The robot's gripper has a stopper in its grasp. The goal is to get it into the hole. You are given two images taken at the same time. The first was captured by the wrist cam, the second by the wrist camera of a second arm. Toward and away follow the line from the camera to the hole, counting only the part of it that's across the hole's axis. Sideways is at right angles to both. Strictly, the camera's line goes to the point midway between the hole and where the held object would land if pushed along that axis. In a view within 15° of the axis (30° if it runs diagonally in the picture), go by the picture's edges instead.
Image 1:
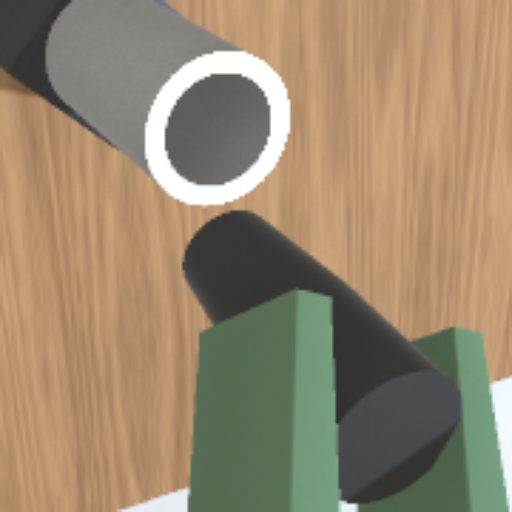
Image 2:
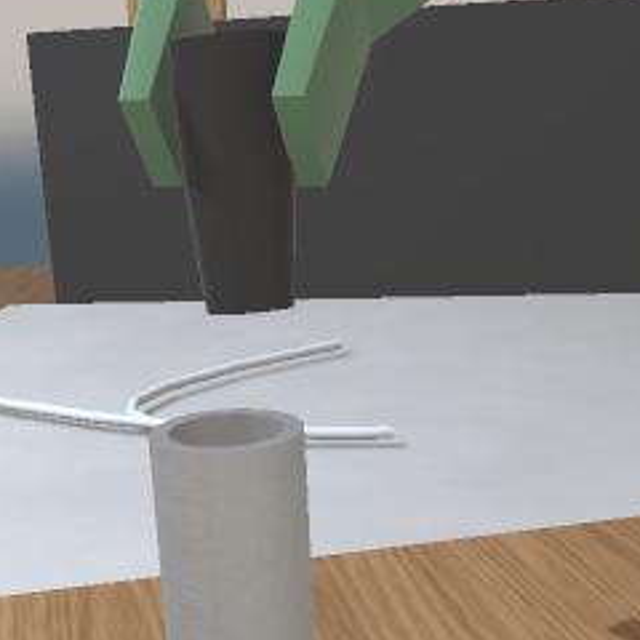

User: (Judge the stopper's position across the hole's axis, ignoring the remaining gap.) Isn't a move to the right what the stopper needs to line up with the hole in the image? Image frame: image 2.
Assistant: No
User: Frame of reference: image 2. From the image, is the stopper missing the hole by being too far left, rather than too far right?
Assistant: No
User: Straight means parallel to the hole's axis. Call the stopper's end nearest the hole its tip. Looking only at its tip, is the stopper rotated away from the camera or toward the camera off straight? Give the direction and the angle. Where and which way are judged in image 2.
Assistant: Toward the camera, 7.0°
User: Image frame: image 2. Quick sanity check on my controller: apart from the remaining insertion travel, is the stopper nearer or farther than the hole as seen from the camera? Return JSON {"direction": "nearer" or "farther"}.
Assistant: {"direction": "farther"}
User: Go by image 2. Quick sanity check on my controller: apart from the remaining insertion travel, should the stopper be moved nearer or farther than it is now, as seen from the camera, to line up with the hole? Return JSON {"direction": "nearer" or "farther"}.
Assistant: {"direction": "nearer"}
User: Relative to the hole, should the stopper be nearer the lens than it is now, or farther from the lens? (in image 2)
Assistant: Nearer
